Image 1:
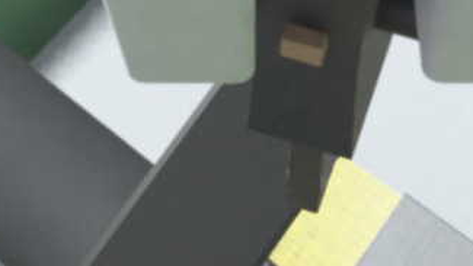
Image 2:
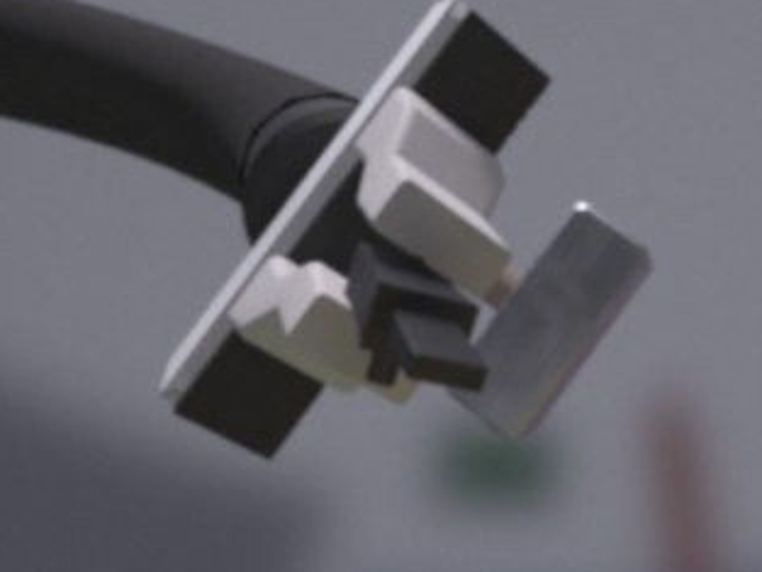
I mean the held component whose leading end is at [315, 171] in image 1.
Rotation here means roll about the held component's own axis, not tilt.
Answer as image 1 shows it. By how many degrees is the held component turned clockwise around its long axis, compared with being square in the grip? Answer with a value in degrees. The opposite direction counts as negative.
19
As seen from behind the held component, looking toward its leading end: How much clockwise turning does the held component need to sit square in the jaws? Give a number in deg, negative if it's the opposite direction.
-19
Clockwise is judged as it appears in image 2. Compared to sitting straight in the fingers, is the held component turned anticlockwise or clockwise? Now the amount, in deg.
anticlockwise, 19 degrees
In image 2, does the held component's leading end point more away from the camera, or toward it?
toward
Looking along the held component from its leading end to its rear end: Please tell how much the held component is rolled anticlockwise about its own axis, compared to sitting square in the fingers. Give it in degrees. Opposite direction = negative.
19
